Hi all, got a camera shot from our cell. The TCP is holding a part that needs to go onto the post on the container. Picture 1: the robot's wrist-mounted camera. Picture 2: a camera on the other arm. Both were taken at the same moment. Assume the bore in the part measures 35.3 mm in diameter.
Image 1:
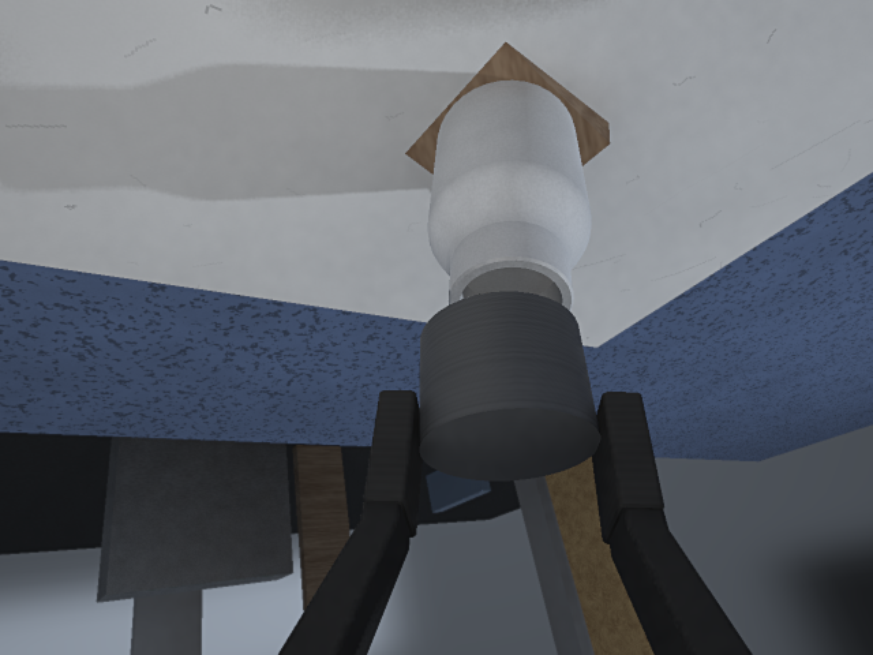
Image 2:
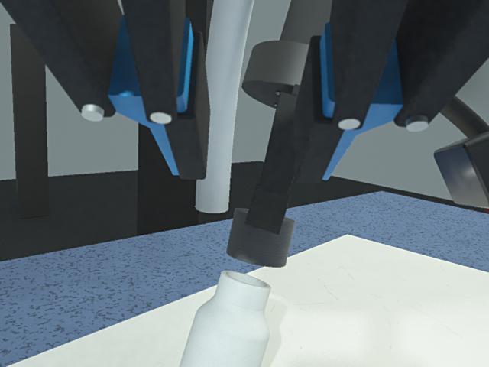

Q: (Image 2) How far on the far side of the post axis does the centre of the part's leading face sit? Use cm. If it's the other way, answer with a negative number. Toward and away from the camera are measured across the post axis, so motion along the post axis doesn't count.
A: 0.3

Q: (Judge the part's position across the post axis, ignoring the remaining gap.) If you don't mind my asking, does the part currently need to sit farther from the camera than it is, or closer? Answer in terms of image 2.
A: closer

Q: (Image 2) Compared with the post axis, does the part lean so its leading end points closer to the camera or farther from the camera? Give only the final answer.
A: Farther

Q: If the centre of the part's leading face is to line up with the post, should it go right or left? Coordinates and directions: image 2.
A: Left
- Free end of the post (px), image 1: (510, 304)
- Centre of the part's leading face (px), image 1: (498, 340)
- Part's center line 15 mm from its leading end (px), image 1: (503, 393)
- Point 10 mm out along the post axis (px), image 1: (511, 333)
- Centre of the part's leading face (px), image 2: (255, 258)
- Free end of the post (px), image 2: (246, 279)
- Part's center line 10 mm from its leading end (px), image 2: (258, 243)
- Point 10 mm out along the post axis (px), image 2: (251, 264)
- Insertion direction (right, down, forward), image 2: [-0.30, 0.95, -0.02]
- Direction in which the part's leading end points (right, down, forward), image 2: [-0.21, 0.98, 0.04]
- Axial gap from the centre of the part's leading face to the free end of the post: 1.4 cm
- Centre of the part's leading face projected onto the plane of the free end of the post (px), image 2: (249, 279)
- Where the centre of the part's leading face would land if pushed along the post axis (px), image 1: (498, 300)

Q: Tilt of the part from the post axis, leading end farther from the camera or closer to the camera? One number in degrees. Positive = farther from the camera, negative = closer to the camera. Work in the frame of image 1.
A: -5
